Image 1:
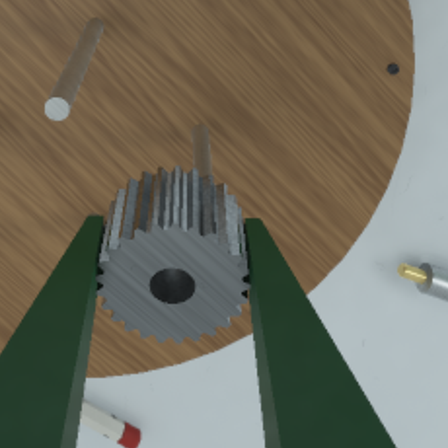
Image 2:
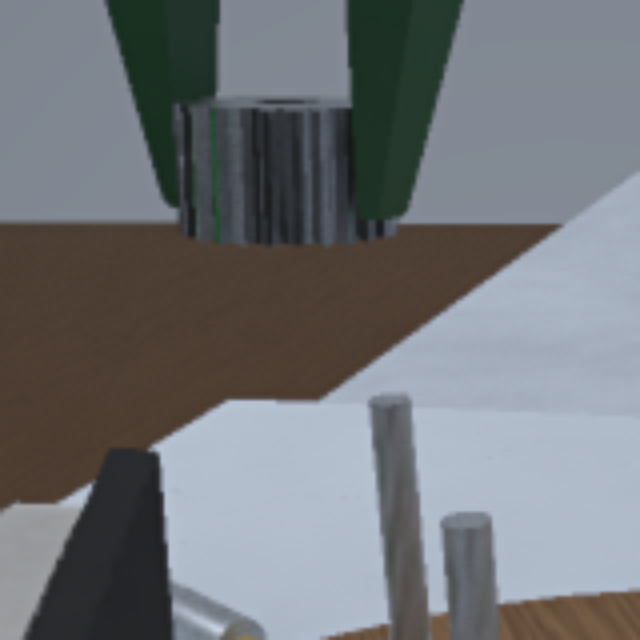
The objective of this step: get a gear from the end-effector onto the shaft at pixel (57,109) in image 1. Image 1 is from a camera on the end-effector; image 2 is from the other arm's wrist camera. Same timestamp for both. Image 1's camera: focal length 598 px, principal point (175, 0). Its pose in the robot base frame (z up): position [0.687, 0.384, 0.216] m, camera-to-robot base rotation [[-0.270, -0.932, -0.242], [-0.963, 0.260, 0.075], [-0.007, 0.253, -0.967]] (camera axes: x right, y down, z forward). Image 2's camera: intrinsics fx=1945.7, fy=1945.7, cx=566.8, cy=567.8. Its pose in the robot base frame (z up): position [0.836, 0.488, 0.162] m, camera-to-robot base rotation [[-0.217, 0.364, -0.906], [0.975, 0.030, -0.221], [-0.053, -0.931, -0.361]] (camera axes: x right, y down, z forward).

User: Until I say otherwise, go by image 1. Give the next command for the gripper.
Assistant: Swing the gear's rear end 6° nearer to the camera, pivoting on its leading end. Move the gear 29 mm to the left and 3 mm nearer to the camera. Then slide it straight on.
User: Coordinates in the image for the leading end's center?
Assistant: (175, 223)
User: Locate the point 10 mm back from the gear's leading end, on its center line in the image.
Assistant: (173, 263)
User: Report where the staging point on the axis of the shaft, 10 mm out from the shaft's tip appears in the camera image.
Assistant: (47, 129)
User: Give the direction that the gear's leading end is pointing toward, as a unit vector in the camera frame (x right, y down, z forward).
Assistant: [0.03, -0.35, 0.94]
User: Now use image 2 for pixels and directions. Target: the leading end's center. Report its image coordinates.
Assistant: (288, 231)
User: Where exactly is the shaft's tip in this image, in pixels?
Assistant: (466, 520)
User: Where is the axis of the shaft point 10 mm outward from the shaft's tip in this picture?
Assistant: (459, 435)
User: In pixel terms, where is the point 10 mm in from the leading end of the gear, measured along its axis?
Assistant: (286, 145)
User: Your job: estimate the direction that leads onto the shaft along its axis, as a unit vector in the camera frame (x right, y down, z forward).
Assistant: [0.05, 0.93, 0.36]
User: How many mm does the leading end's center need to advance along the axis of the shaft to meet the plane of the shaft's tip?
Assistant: 30 mm
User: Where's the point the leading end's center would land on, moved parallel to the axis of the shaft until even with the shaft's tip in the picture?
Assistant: (314, 470)
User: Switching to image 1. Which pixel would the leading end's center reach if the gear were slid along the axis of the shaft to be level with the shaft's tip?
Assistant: (175, 145)
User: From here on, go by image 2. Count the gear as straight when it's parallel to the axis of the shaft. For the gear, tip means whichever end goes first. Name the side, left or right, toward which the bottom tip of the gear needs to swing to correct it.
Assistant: right
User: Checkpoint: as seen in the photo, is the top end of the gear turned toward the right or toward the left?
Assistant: right
